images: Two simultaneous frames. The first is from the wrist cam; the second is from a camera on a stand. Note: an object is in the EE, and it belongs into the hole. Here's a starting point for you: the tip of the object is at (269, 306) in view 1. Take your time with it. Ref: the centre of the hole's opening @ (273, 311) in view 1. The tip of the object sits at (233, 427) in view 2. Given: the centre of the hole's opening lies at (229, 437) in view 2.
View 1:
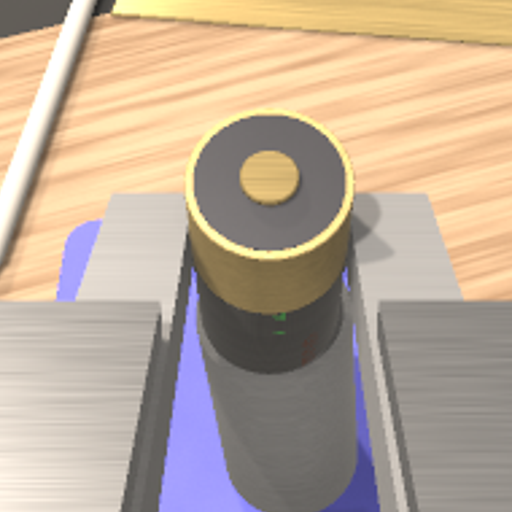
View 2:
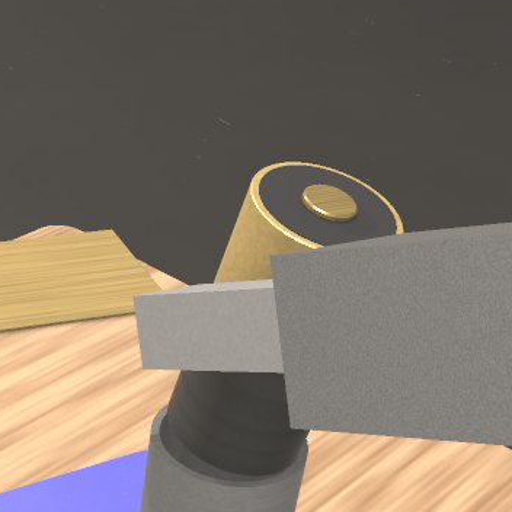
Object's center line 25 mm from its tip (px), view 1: (269, 249)

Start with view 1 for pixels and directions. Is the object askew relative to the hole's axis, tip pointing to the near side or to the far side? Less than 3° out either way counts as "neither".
Far side

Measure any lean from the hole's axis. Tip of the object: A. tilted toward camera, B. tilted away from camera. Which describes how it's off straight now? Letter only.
B
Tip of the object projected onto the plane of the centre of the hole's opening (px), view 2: (231, 441)
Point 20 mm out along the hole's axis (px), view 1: (265, 249)
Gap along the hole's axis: 3 mm

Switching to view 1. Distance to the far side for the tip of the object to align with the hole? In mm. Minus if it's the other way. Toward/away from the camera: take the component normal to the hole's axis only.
+1
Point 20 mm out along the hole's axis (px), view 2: (245, 348)
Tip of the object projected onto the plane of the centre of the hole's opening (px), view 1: (270, 316)
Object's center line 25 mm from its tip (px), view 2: (277, 324)
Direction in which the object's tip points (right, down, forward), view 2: [-0.24, 0.71, 0.67]
